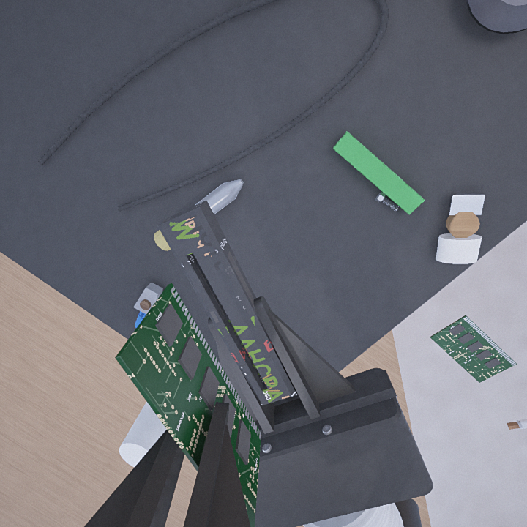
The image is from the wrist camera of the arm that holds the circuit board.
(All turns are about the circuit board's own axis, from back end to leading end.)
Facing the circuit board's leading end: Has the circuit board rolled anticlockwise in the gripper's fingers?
no
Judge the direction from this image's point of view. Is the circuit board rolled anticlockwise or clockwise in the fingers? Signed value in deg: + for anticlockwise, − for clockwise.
30
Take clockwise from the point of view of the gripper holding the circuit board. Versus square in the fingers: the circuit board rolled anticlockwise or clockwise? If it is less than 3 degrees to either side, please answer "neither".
anticlockwise
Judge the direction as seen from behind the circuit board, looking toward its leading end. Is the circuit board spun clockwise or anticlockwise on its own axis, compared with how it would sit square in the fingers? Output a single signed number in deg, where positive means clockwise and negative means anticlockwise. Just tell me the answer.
-30
